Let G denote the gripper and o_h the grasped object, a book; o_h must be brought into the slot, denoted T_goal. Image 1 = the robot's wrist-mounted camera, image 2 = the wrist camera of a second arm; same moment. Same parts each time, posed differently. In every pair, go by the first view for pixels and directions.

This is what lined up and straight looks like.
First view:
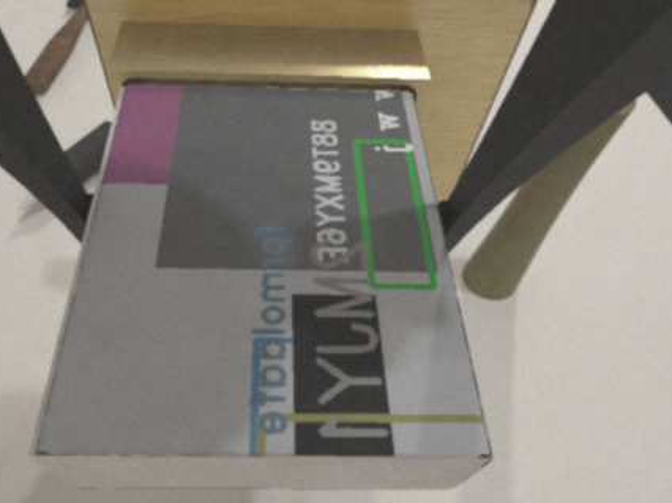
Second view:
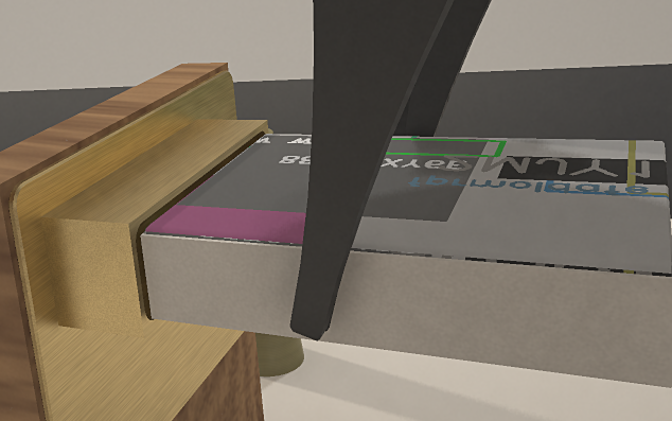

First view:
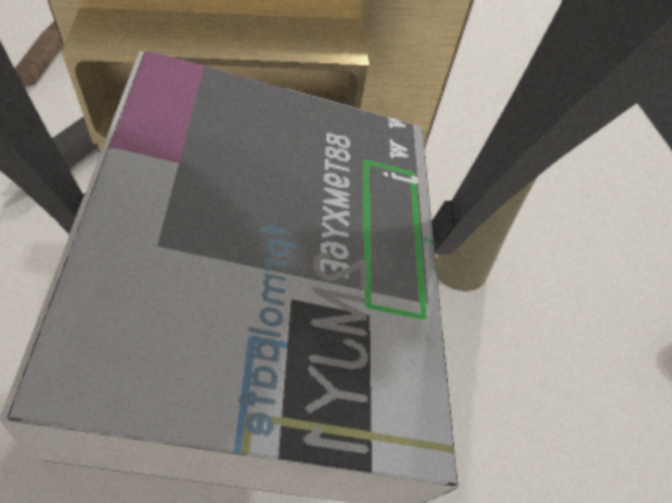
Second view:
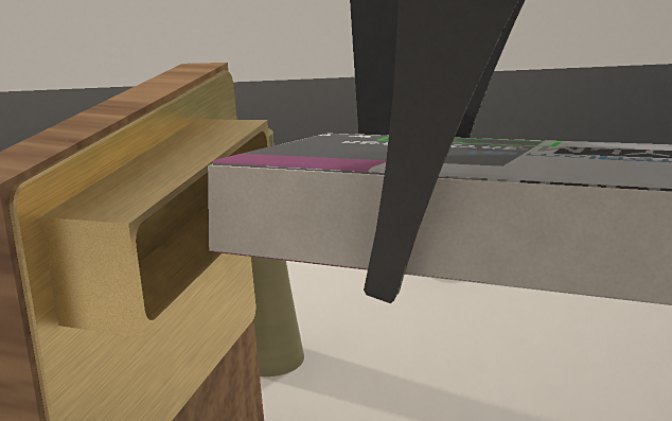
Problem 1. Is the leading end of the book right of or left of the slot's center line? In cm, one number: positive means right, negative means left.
1.71
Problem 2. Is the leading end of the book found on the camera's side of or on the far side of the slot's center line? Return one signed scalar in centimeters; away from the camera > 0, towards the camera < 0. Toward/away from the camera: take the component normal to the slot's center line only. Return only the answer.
-0.35
